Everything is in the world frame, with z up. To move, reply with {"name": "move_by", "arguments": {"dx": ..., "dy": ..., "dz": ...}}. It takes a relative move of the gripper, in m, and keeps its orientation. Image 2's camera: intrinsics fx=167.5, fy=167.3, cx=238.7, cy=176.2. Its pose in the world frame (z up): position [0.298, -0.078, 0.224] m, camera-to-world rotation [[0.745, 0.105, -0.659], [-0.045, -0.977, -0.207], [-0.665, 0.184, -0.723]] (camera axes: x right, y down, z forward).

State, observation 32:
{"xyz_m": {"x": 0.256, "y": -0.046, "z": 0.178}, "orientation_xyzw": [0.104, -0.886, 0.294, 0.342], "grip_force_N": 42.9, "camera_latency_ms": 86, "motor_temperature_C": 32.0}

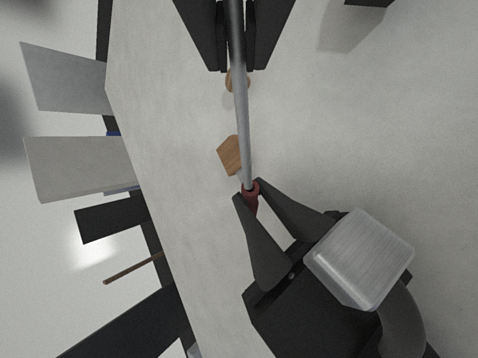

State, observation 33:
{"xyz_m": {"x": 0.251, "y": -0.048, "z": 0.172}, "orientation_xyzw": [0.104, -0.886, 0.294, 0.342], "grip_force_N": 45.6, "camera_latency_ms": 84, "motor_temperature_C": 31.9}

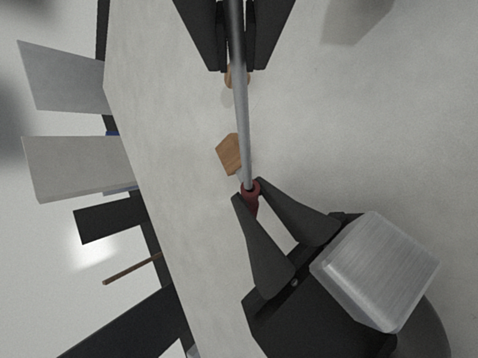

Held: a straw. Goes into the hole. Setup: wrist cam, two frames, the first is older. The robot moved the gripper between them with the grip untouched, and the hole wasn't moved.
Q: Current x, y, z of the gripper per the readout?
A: {"x": 0.251, "y": -0.048, "z": 0.172}
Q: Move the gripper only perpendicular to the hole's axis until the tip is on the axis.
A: {"name": "move_by", "arguments": {"dx": 0.001, "dy": 0.000, "dz": -0.001}}
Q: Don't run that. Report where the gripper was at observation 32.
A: {"x": 0.256, "y": -0.046, "z": 0.178}
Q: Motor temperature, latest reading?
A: 31.9 C
